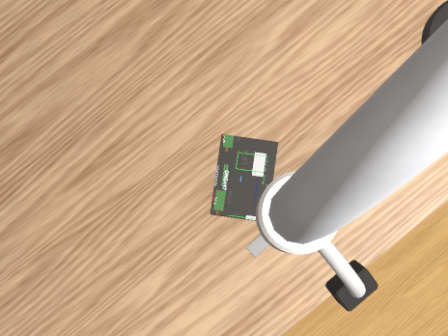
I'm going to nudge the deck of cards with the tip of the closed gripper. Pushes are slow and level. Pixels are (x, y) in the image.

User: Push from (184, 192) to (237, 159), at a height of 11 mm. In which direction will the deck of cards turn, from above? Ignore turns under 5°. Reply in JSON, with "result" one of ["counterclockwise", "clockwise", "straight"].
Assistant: {"result": "clockwise"}
